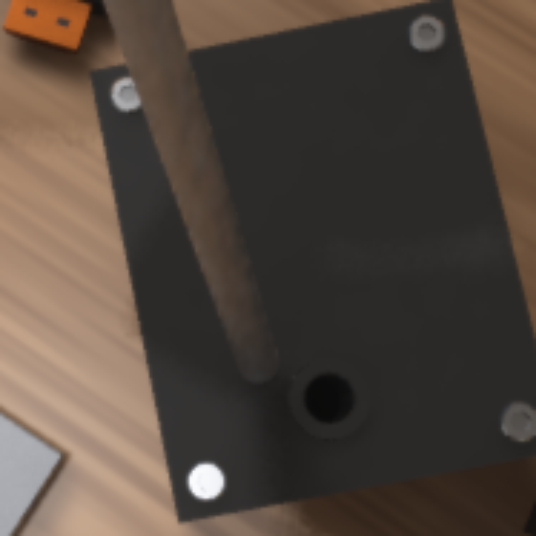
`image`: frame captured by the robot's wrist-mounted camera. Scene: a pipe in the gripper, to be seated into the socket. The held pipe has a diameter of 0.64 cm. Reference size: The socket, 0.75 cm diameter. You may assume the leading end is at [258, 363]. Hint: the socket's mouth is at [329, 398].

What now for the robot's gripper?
Swing the pipe's rear end 8.8° right and 18.6° toward the bottom of the picture, pivoting on its leading end. Shift the pipe 11 mm right and 5 mm toward the bottom of the picture. Then slide it straight in.
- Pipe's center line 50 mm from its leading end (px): [209, 214]
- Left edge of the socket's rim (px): [304, 398]
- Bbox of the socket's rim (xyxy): [304, 374, 353, 423]
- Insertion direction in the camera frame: [0.09, 0.16, 0.98]
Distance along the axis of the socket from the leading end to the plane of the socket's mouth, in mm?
Unclear when looking along the axis: probably 0 to 21 mm. A look from the side would settle it.
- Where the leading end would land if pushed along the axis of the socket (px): [258, 363]
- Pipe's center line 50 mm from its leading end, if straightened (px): [275, 340]
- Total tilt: 20.7°
